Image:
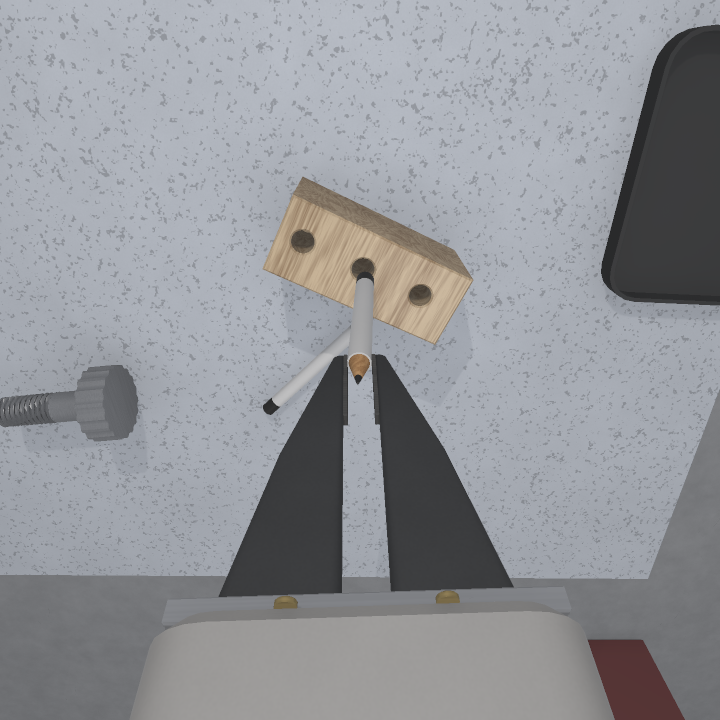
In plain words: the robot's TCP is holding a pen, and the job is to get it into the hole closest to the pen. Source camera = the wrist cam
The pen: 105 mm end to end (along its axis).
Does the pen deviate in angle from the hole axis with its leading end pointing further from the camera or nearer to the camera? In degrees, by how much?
nearer, 1°
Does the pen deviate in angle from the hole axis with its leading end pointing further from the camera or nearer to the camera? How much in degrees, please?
nearer, 1°
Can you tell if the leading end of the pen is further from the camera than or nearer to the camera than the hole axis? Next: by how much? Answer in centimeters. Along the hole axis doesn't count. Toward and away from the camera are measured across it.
further, 0.47 cm
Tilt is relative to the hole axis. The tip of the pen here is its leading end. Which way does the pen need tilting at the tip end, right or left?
Left
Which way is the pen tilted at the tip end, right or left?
Right
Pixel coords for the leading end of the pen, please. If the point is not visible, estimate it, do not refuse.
(365, 279)
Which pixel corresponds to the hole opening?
(363, 269)
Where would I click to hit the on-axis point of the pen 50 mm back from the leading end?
(362, 318)
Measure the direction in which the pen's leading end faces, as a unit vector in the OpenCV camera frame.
[0.03, -0.46, 0.89]
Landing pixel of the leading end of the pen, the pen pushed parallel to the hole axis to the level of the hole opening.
(365, 278)
